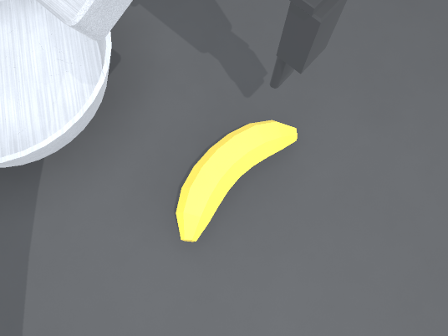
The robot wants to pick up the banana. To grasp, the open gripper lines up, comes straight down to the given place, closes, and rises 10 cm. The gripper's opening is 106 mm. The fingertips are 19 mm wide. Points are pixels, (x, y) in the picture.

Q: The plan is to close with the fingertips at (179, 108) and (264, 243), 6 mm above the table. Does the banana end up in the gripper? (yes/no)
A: yes
